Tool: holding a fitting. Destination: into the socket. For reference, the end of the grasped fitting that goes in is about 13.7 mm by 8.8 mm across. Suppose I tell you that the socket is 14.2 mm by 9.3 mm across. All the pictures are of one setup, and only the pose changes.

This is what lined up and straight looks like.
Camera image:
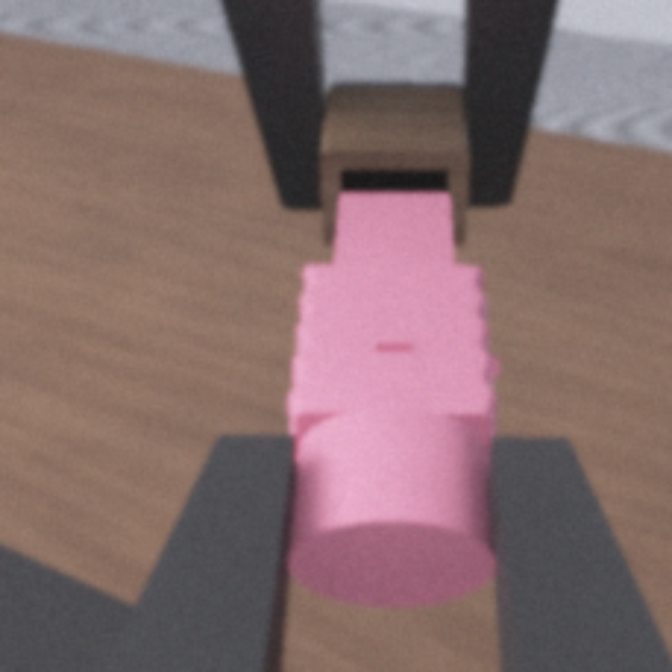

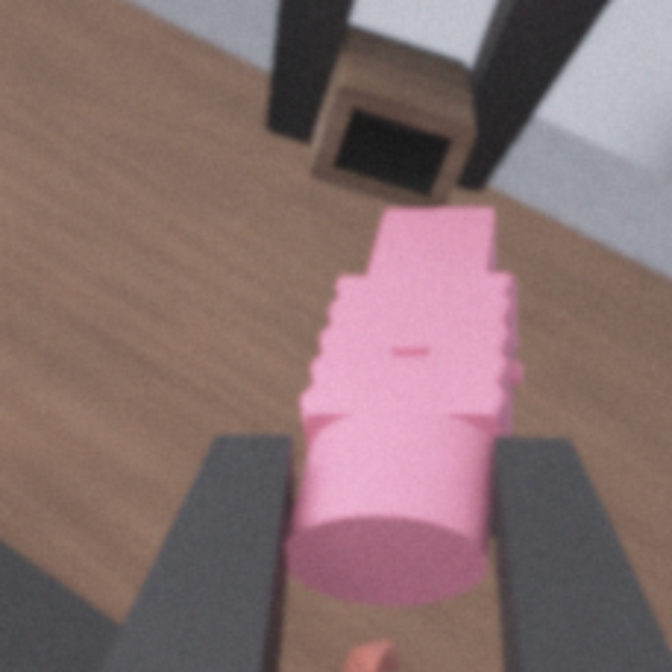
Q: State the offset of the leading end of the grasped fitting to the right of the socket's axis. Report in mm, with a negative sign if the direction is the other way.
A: 6.2

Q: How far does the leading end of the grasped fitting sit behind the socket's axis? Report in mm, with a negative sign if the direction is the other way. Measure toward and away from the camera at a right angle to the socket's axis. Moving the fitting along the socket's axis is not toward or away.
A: 6.4

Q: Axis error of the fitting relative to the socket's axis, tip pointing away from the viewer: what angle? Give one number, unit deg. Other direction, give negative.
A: 2.6

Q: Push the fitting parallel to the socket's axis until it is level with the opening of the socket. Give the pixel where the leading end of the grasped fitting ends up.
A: (439, 194)

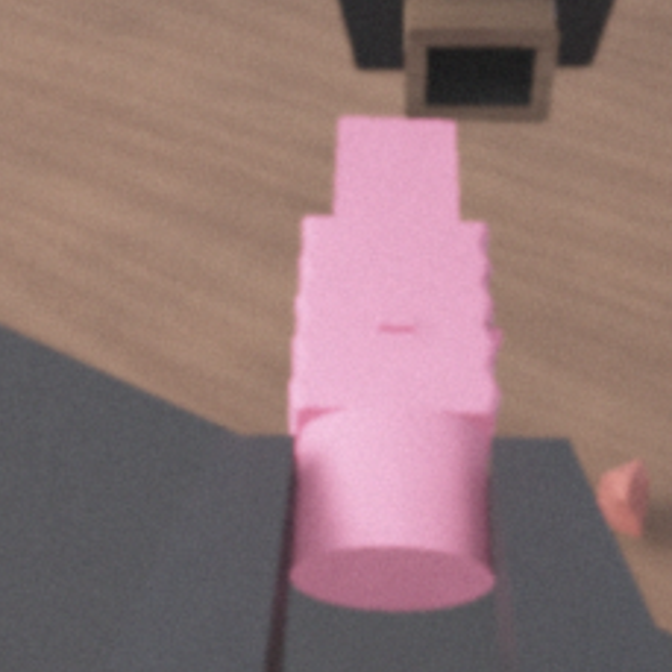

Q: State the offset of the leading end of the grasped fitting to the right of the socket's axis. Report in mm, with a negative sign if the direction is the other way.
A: -10.9

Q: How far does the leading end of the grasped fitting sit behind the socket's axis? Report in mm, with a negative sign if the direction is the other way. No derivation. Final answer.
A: 0.3

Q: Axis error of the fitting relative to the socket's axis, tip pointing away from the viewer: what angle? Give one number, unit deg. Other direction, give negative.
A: 0.0

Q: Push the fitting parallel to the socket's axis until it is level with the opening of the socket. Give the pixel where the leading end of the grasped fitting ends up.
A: (395, 82)

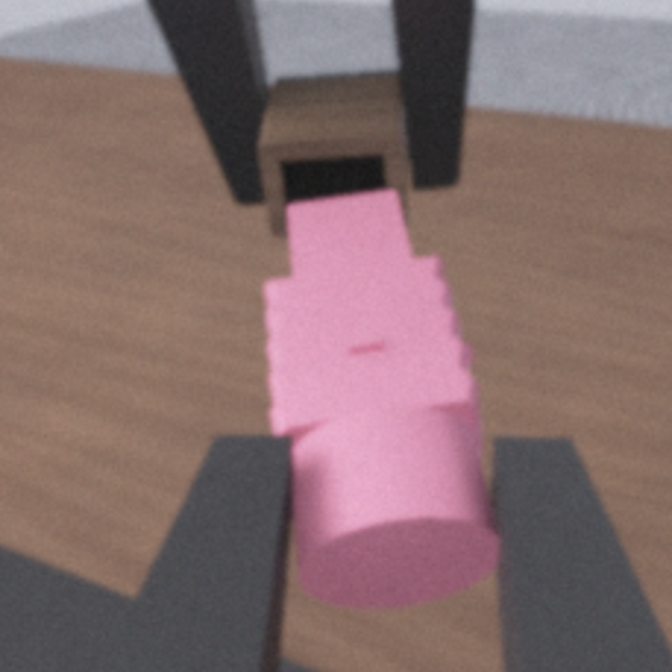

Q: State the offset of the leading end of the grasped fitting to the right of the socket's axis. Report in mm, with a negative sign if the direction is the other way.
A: 1.8

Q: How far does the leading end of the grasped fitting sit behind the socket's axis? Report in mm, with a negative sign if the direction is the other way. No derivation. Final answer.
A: -0.2

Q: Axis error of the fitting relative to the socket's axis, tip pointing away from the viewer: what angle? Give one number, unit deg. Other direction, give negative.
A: 1.2

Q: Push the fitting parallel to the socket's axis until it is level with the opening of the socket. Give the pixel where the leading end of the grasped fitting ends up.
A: (348, 187)

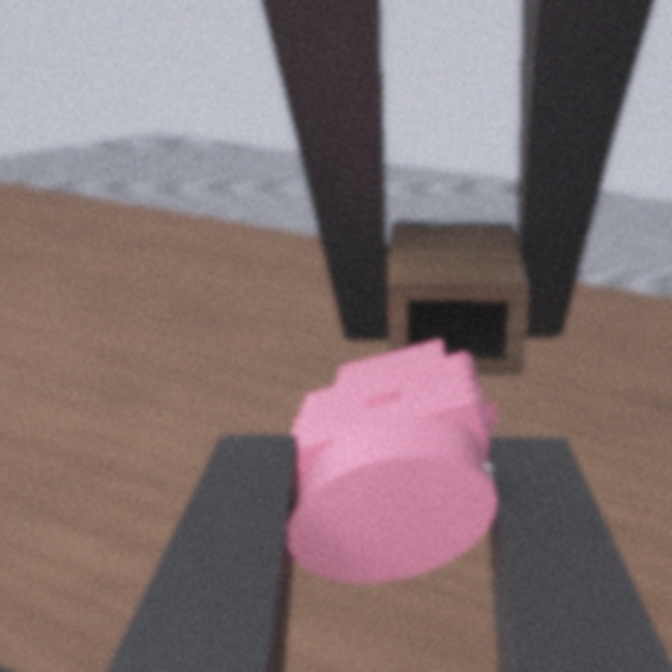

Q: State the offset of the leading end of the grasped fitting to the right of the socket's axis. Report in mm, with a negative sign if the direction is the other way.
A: -8.2

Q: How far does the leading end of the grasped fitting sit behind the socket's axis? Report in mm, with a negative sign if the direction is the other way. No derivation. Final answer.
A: 2.9

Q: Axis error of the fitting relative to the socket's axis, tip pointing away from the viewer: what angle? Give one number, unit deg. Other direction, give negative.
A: 18.6

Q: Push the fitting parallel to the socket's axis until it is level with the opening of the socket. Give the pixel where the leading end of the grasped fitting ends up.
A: (399, 350)
